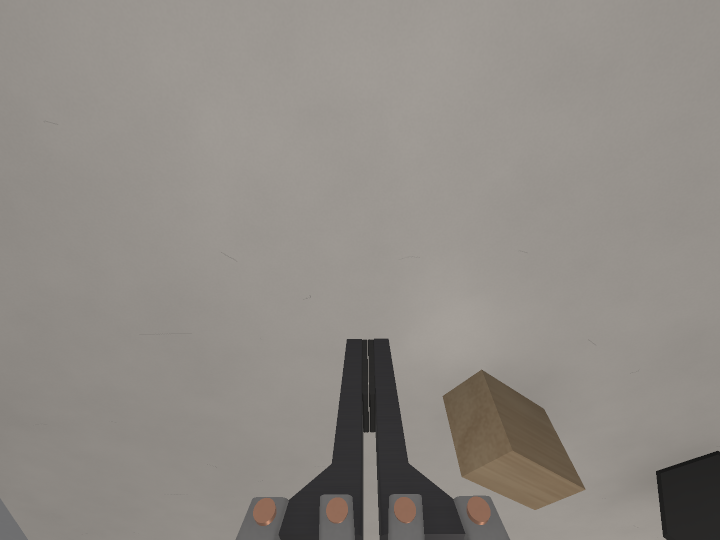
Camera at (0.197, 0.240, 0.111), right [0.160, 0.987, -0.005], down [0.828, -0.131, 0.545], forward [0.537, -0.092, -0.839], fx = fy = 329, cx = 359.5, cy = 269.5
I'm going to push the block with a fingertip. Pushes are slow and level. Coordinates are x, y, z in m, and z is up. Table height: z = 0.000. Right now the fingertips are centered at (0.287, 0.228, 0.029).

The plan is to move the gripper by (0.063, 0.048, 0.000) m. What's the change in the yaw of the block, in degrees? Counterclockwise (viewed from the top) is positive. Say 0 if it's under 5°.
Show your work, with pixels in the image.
The push goes from (368, 358) to (494, 443).
In the image, it goes mostly right.
The center of mass is at (507, 438). Projected to the push's height, it's at (514, 457).
The push's line passes through the center of mass.
Pushing right, through the center of mass, slides it with almost no turn.
Answer: 0
